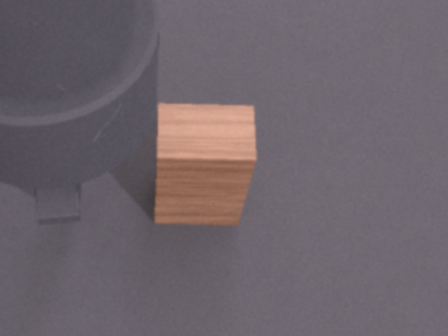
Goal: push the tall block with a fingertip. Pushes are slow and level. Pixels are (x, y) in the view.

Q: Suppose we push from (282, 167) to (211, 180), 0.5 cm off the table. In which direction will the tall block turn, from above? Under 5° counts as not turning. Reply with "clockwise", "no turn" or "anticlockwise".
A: anticlockwise
